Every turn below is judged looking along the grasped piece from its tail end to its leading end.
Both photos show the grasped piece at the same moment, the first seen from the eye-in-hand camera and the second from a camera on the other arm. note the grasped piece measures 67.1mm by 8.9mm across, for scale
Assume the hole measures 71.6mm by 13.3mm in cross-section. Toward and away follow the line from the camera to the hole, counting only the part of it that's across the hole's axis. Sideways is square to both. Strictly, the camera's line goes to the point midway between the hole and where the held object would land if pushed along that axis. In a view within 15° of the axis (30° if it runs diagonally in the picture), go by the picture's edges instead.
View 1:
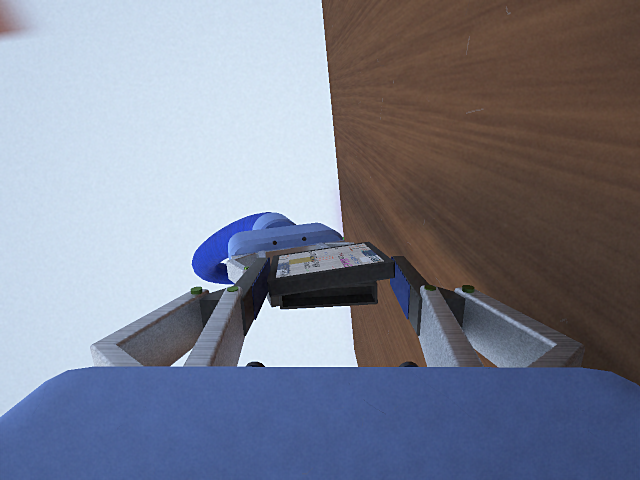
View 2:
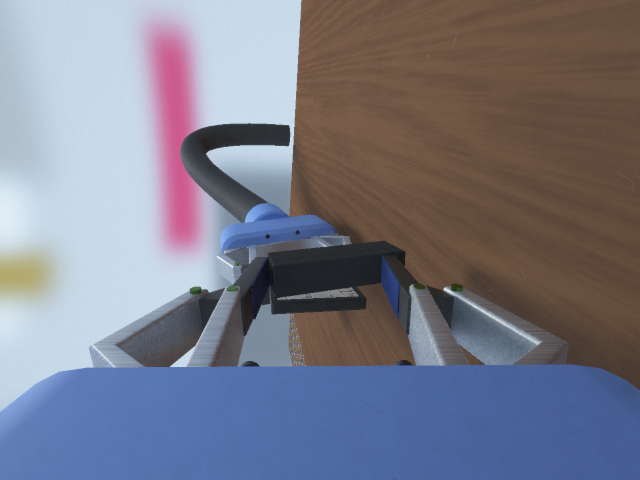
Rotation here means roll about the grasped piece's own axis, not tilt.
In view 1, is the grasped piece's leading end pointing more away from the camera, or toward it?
away
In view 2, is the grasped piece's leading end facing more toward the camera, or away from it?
toward
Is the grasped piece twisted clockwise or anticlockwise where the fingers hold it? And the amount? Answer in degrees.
7 deg anticlockwise
